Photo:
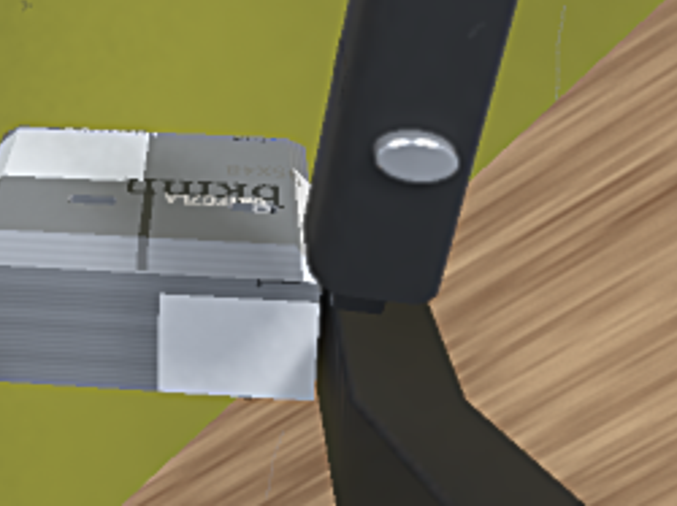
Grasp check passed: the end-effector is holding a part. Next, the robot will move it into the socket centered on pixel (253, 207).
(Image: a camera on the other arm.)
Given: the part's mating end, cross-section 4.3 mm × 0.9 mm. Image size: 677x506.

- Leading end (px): [356, 307]
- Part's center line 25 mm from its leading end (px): [417, 47]
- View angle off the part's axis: 49°
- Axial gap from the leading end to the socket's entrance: 5 mm
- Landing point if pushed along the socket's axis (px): [352, 359]
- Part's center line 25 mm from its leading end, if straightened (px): [376, 29]
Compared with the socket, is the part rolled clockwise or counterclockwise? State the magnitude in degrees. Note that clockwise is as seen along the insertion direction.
Counterclockwise, 2°
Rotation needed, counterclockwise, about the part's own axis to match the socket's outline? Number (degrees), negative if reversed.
-2
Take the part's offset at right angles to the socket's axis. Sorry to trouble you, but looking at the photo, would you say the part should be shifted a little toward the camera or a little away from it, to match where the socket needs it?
away
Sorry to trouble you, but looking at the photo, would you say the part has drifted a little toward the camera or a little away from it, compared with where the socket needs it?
toward
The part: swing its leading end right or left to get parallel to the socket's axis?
Right
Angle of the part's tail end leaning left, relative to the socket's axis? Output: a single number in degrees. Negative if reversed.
-7
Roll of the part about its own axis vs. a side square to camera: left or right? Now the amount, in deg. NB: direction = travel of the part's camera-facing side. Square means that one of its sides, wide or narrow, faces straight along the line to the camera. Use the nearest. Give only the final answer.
Right, 16°
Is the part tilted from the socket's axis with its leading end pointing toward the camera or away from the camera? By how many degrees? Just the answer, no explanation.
Away, 5°
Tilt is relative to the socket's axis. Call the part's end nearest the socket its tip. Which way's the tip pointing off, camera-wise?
Away from the camera.
